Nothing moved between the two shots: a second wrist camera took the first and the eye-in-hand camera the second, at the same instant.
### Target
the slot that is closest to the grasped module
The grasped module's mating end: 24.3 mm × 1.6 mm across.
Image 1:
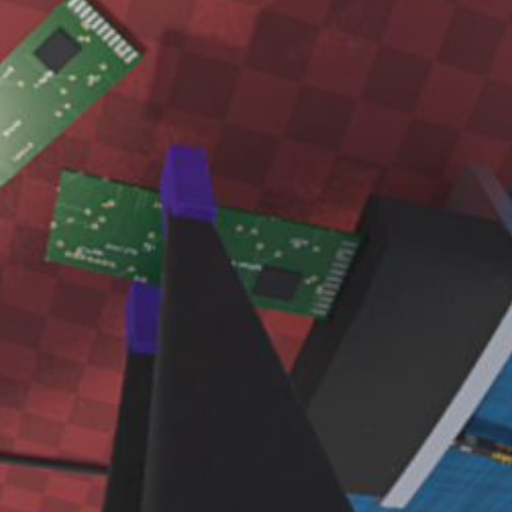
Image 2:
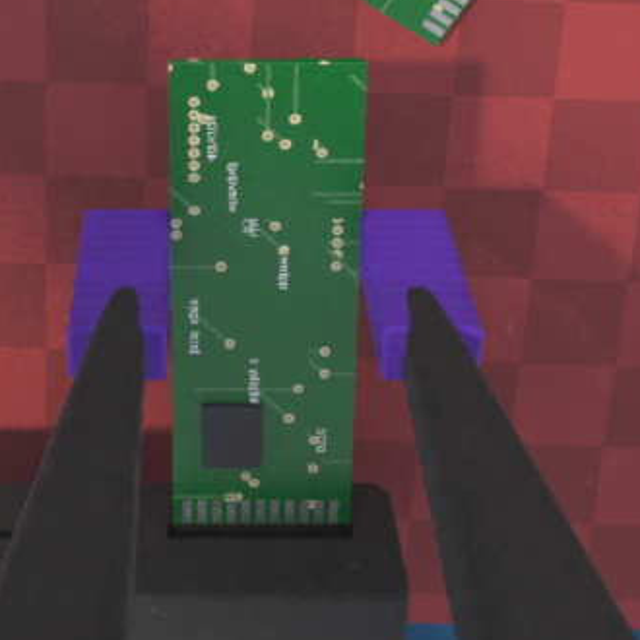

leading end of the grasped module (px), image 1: (342, 278)
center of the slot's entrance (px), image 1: (348, 279)
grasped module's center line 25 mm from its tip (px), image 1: (239, 257)
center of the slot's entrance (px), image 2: (260, 530)
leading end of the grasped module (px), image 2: (261, 520)
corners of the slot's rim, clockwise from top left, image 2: (168, 522), (351, 522), (354, 538), (167, 538)
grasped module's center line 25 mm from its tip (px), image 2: (263, 363)
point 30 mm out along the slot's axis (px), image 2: (263, 341)
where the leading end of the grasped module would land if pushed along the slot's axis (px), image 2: (260, 529)
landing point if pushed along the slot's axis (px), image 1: (348, 279)
